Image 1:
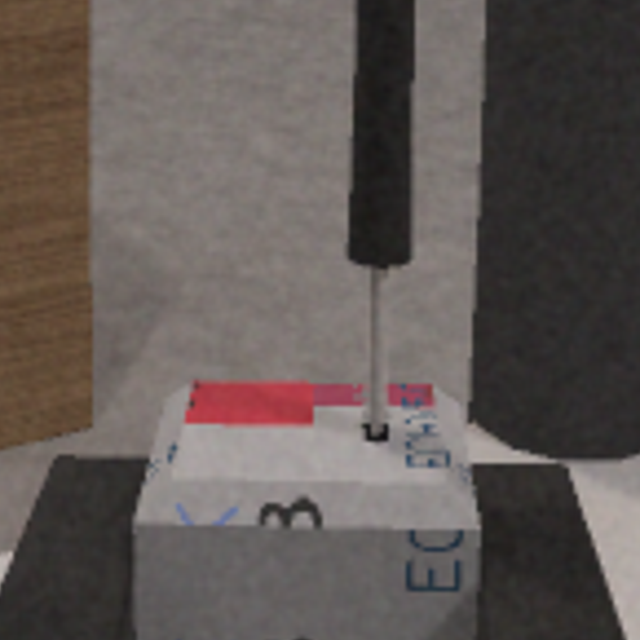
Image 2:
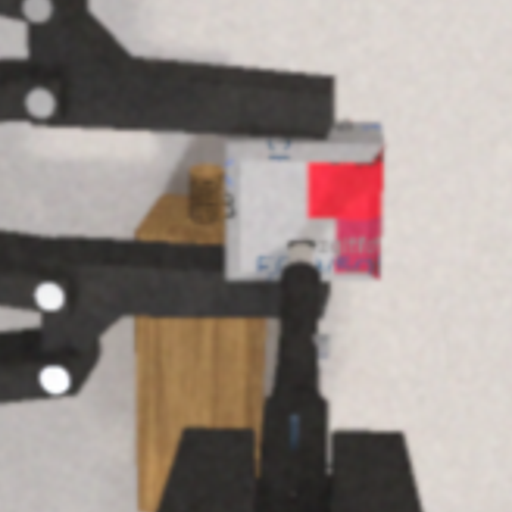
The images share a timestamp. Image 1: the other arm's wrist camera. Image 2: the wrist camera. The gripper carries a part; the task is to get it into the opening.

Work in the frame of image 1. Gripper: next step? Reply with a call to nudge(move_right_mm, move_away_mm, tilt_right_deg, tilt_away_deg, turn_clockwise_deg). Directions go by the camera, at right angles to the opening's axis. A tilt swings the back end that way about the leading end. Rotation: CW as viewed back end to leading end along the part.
nudge(0.0, 0.0, 0, 0, 0)
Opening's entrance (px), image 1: (375, 431)
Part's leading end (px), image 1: (375, 429)
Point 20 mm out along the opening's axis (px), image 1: (382, 149)
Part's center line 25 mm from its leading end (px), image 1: (384, 72)
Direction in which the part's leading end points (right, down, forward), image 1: [-0.01, 0.97, 0.25]
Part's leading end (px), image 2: (301, 245)
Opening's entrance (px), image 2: (301, 245)
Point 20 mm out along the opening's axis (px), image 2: (299, 294)
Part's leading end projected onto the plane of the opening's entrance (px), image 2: (301, 245)
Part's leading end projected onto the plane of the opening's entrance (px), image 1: (375, 431)
